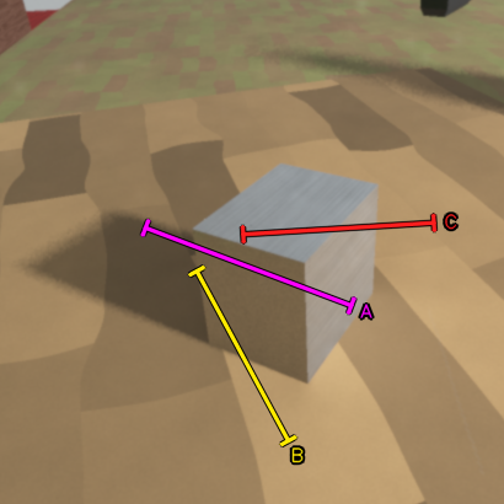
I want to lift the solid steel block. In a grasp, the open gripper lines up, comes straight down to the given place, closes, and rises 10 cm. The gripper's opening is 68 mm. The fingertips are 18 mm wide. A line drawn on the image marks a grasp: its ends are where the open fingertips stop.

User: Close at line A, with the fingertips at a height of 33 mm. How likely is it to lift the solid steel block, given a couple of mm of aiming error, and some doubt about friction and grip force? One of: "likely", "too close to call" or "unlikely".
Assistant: likely
